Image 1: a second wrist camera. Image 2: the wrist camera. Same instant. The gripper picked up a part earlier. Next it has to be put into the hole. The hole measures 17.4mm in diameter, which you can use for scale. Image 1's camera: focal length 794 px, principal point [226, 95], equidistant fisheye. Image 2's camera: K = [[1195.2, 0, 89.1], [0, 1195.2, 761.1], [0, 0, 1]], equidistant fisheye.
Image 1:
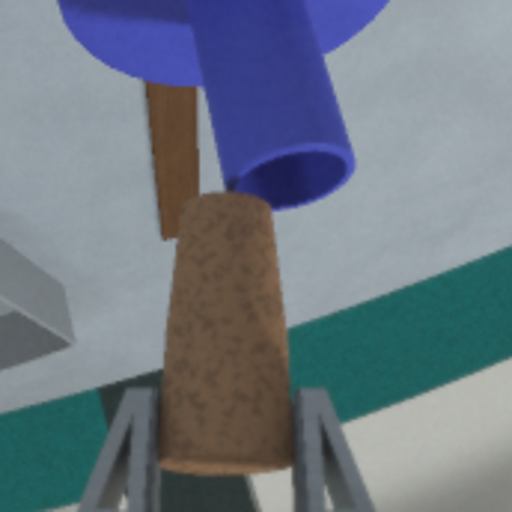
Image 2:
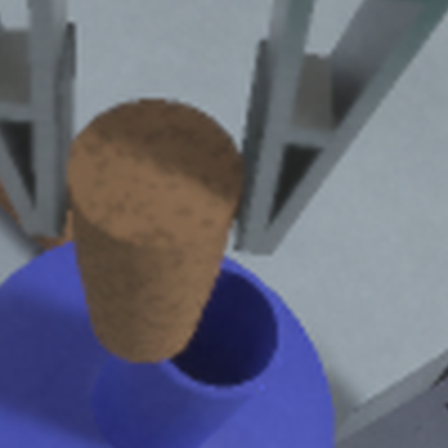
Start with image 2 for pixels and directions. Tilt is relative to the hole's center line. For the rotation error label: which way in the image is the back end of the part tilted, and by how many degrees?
Left, 10°
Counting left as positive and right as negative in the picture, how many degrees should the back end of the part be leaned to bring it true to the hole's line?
-10°
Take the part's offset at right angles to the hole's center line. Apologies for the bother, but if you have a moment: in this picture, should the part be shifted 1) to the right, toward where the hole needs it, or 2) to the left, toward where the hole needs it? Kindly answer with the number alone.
1
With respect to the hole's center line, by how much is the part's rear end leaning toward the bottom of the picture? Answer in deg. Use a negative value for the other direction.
-3
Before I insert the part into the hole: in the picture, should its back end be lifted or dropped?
Dropped
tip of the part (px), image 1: [226, 213]
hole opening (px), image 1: [291, 181]
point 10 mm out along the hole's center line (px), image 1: [306, 240]
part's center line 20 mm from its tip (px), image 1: [226, 339]
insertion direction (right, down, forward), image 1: [-0.18, -0.81, 0.55]
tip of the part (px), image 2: [143, 315]
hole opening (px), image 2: [216, 326]
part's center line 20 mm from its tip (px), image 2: [149, 247]
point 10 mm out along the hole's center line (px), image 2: [238, 300]
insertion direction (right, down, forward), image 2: [-0.17, -0.01, 0.99]
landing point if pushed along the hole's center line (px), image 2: [138, 322]
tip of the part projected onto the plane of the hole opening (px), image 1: [222, 196]
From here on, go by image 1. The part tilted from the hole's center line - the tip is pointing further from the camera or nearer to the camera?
further
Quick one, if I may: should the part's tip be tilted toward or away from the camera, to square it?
Toward
